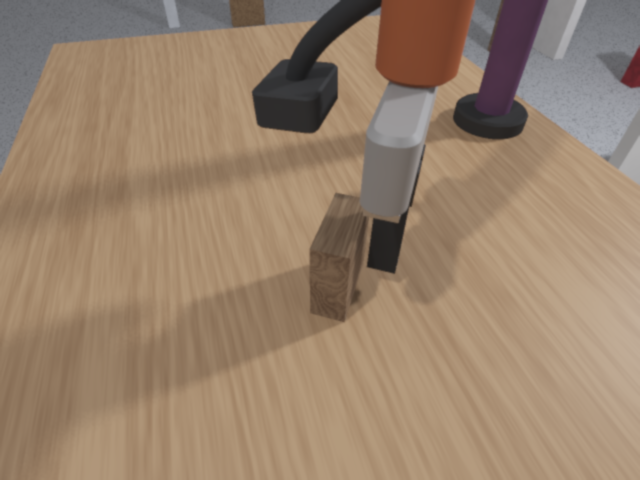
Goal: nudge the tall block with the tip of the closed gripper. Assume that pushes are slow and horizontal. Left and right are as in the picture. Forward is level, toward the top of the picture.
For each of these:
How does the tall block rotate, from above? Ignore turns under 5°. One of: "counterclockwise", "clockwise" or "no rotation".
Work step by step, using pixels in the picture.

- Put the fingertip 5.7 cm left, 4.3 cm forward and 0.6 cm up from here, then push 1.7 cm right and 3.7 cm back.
Center of mass: [340, 257]
Path: [312, 223] to [332, 254]
Looking along the push, its line passes 0.1 cm left of the center of mass.
The fingertip meets that side 48° from head-on, so it slides along it, and the force ends up left of the center of mass.
That turns it clockwise.
Answer: clockwise
